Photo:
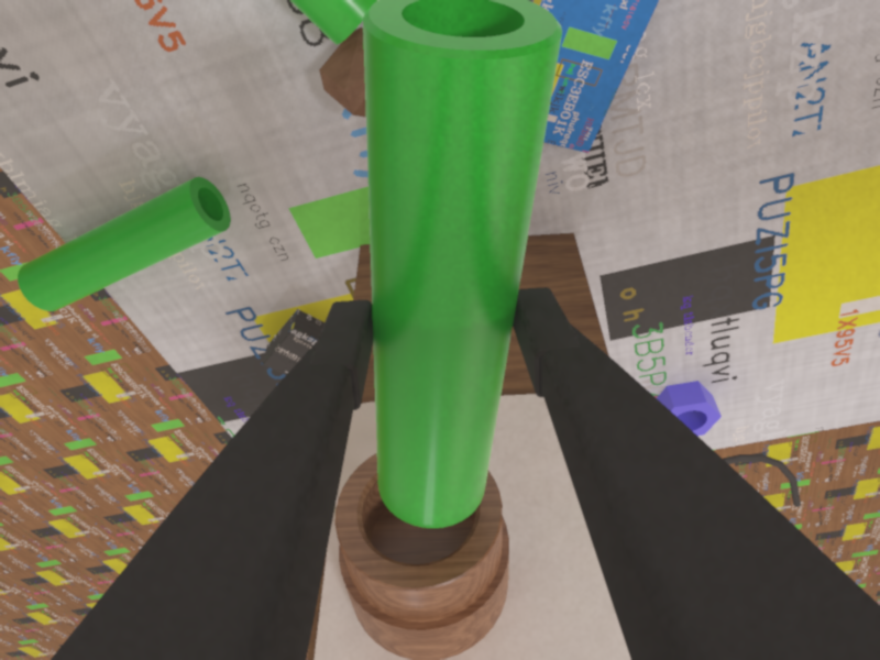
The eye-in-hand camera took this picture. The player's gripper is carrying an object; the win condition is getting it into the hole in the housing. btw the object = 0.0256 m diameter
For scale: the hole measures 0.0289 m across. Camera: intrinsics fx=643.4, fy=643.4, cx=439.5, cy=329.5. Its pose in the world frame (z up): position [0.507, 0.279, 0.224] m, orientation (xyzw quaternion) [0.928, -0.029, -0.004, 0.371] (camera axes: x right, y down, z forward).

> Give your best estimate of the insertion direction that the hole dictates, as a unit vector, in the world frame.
[0.00, -1.00, 0.00]

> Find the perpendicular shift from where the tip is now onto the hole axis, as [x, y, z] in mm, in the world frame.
[-4.2, 0.0, -0.1]

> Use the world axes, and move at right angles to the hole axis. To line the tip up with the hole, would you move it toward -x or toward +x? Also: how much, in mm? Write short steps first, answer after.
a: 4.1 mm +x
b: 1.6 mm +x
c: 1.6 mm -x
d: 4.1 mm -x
Move to the right ≈ -4.1 mm, along [0.99, 0.00, -0.12]
Move further from the camera ≈ 0.5 mm, along [-0.12, 0.00, -0.99]
x: -4.1 × 0.99 + 0.5 × -0.12 = -4.1 mm
Answer: d

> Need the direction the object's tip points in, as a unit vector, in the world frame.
[-0.11, -0.99, 0.01]

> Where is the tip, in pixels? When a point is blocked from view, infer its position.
(431, 479)

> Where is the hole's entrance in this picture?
(418, 507)

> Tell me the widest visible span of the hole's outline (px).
115

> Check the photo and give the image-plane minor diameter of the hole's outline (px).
101

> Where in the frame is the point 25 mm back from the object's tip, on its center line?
(436, 411)

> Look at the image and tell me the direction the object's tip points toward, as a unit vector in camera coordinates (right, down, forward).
[-0.05, 0.73, 0.68]

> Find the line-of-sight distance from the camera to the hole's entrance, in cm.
16.8 cm

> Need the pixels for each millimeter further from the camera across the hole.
3.5

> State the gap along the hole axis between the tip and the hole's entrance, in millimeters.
12.2

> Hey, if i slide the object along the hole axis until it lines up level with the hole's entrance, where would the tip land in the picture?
(435, 506)
